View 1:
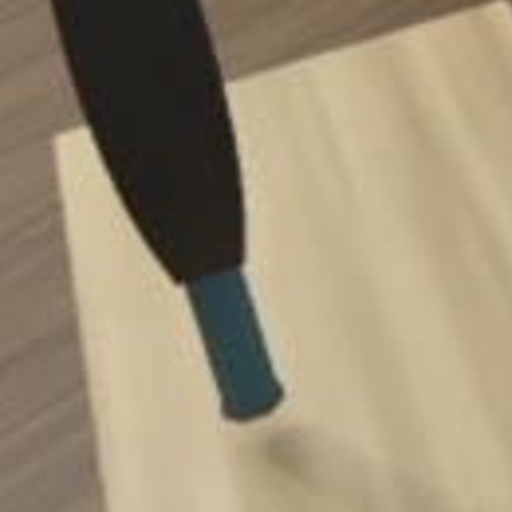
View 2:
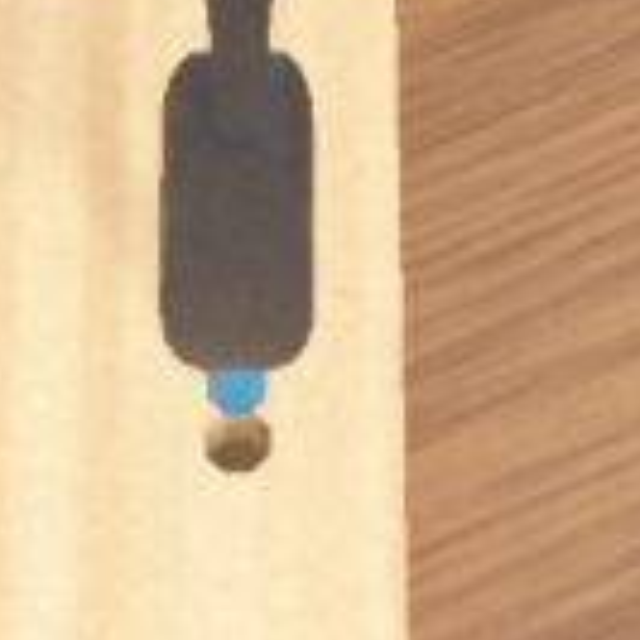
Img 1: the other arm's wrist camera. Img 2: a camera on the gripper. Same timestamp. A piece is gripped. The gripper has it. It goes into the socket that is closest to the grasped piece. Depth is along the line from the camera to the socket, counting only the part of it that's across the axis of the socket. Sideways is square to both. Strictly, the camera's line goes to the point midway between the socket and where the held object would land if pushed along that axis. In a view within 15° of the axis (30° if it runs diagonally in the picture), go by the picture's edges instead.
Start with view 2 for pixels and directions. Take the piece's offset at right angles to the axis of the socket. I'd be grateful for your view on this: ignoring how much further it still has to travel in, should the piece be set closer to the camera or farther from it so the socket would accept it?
closer

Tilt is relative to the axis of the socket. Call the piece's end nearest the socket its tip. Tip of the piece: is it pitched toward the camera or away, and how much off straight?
Away, 1.8°

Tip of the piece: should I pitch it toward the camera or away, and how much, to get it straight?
Toward, 1.8°

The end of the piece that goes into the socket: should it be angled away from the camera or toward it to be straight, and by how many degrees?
Toward the camera, 1.8°
